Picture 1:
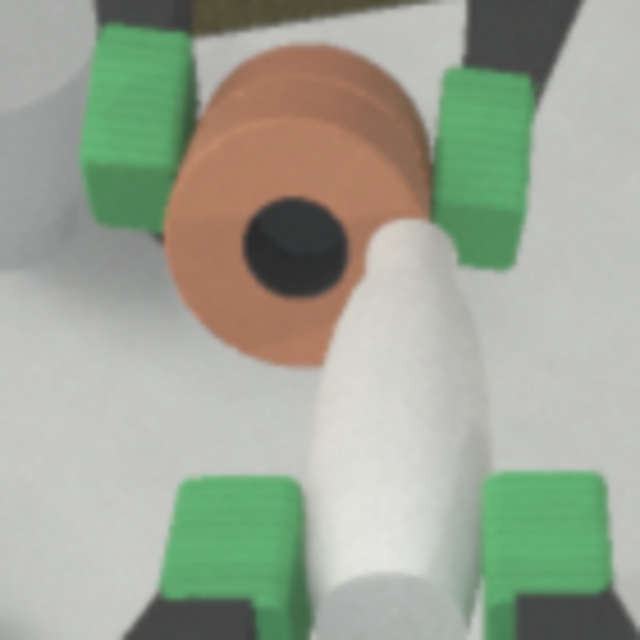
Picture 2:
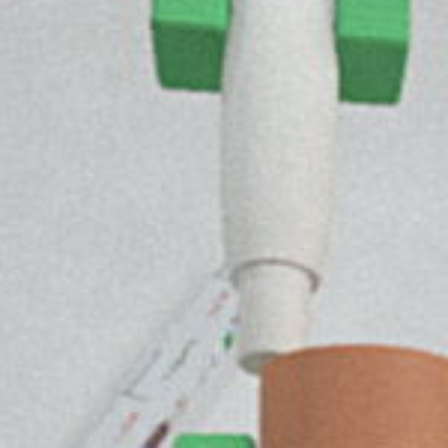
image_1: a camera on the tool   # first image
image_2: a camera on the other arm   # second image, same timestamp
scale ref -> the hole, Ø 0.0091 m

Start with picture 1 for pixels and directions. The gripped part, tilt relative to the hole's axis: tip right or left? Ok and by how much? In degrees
Left, 1°
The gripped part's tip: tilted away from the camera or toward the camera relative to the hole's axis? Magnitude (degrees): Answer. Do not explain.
Toward, 7°
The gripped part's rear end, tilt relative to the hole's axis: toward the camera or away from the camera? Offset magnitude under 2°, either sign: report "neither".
Away
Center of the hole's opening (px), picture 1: (296, 249)
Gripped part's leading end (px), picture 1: (411, 257)
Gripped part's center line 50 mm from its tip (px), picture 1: (390, 623)
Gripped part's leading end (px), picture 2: (272, 365)
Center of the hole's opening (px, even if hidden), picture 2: (363, 373)
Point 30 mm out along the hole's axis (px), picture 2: (366, 120)
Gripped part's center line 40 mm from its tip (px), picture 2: (281, 58)
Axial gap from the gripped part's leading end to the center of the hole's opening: 1 mm
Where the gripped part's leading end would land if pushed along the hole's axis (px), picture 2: (272, 371)
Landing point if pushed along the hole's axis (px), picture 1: (412, 254)
